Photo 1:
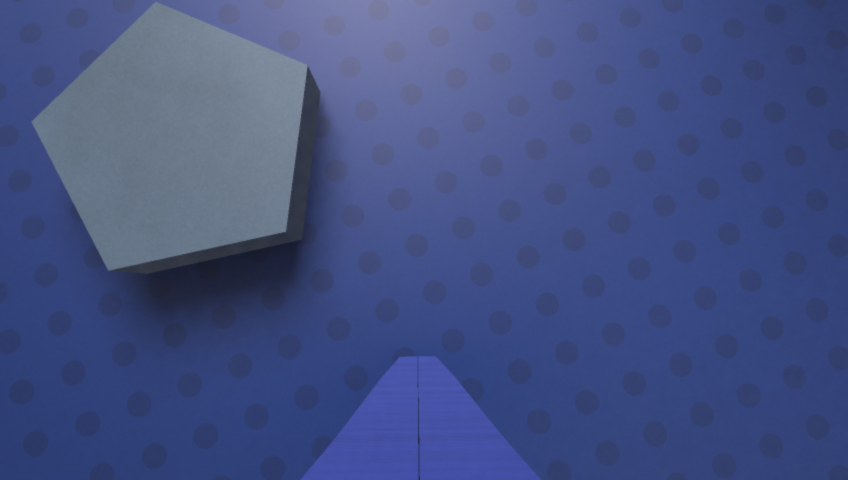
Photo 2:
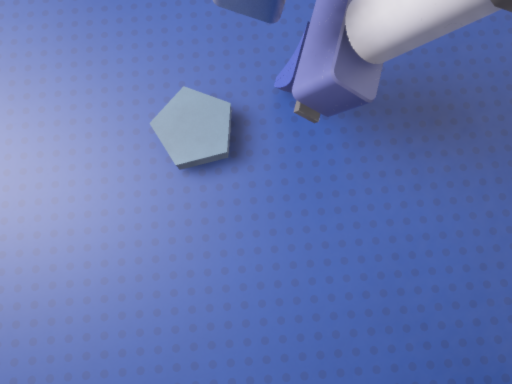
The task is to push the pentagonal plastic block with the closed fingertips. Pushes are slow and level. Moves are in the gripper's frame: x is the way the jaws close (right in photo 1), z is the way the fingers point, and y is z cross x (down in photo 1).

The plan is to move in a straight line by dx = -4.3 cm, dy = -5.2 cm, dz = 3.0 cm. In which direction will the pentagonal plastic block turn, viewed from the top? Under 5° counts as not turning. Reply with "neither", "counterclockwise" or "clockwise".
counterclockwise

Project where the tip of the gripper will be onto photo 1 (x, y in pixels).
(255, 141)

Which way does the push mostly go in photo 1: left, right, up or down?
up

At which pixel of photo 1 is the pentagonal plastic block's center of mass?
(193, 145)
